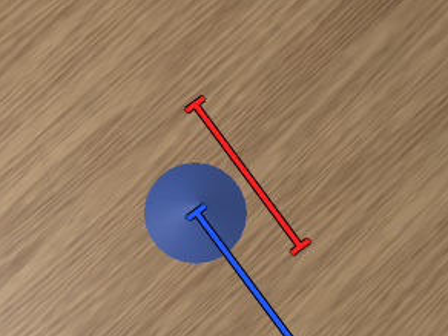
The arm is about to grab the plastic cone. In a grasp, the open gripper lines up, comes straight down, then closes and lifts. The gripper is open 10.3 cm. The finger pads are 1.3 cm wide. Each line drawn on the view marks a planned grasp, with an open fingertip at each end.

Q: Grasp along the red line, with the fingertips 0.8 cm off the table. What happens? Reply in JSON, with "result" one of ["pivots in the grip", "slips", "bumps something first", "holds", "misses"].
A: {"result": "misses"}
